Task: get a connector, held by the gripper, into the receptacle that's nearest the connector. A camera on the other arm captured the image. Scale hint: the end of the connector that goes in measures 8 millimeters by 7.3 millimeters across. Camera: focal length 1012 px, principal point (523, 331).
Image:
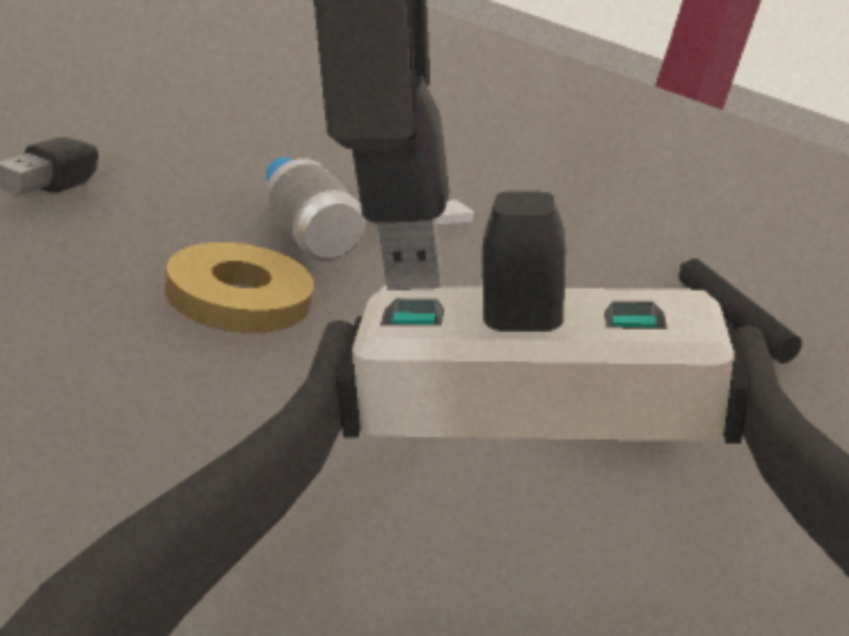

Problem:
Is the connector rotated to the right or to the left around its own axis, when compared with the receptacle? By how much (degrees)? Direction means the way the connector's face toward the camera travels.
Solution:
0°
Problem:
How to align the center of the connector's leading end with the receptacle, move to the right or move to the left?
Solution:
left
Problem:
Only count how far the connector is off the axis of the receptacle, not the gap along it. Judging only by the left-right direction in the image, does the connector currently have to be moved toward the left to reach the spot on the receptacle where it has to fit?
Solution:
Yes
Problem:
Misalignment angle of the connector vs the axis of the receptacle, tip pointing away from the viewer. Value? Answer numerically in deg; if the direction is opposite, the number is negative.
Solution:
-1
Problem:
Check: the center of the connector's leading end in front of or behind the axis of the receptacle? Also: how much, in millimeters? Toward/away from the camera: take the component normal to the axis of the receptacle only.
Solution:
2 mm behind
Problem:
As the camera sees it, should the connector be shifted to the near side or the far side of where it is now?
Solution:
the near side
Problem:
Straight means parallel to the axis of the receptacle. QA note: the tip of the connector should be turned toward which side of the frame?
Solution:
Left
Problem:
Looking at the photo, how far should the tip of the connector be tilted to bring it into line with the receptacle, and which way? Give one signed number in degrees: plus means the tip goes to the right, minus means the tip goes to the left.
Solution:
-4°
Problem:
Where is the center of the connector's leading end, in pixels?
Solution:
(416, 279)
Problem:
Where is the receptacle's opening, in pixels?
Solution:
(413, 311)
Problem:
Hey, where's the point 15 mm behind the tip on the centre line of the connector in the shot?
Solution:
(404, 187)
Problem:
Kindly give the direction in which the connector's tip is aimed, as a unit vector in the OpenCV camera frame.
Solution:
[0.07, 0.87, 0.50]
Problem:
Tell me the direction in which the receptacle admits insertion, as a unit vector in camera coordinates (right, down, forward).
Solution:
[0.00, 0.86, 0.51]
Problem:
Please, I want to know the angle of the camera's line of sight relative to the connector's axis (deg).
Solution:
64
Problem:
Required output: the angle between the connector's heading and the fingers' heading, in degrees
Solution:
4
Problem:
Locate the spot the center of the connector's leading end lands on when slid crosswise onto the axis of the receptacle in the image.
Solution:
(412, 286)
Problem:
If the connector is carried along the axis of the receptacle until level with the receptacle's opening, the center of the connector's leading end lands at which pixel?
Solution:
(418, 304)
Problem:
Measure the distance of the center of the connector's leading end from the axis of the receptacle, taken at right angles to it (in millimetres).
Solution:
2
